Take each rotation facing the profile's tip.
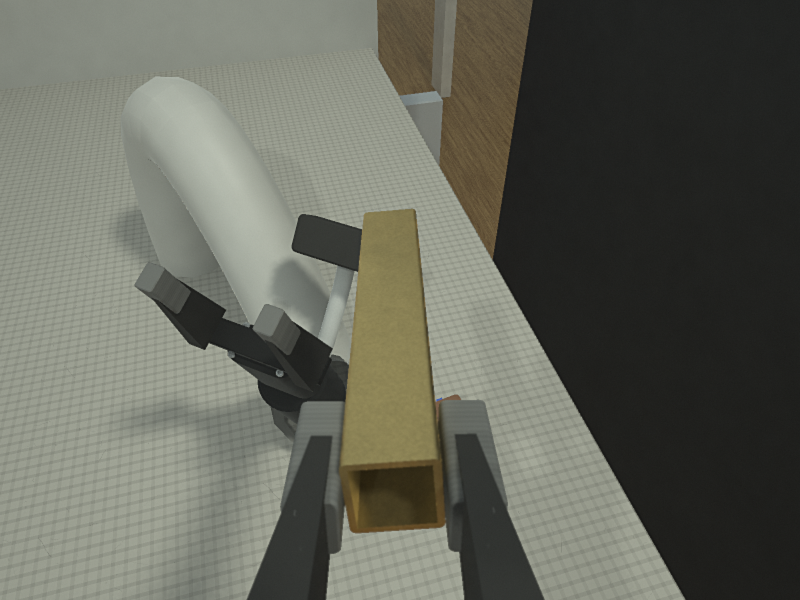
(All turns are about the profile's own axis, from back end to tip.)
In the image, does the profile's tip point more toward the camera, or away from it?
Away

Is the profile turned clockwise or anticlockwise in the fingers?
Clockwise

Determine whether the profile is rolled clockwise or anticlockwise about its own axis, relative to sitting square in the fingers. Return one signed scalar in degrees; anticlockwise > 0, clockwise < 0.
-5
